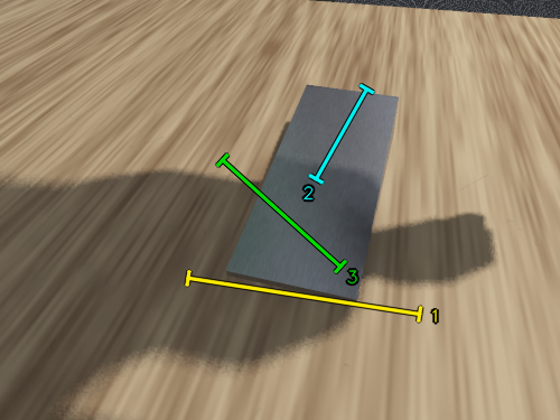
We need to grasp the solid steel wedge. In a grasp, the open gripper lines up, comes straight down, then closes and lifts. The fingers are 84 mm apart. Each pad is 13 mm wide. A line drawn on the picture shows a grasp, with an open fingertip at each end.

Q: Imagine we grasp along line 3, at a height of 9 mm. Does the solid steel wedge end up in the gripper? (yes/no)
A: no
